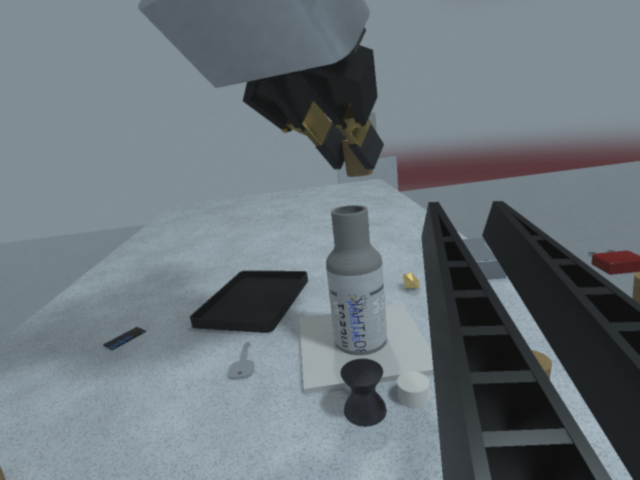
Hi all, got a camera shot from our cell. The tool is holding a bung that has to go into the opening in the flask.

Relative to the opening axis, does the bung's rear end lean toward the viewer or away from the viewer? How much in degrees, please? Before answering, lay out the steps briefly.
If it were straight, the bung would be seen about 80° from end-on
It's seen about 82° from end-on
Its rear end leans 82 - 80 = 2° away from the viewer, so its bottom points toward the viewer
=> Away, 2°
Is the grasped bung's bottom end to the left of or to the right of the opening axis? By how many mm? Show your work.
Bottom at (359, 174), opening at (349, 209)
Gap along the axis ≈ 25.0 mm
Pushed straight in, it lands at (362, 204)
Its miss has a component of 13.6 px to the right
Scale that way ≈ 1.21 px/mm
Offset = 13.6 / 1.21 = 11.2 mm
=> Right, 11.2 mm
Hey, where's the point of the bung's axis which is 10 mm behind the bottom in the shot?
(358, 162)
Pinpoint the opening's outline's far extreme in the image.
(349, 206)
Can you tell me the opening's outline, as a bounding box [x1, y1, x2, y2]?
[334, 206, 363, 213]
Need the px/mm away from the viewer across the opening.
0.3
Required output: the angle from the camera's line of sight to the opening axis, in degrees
75°
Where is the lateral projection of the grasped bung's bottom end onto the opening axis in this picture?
(346, 179)
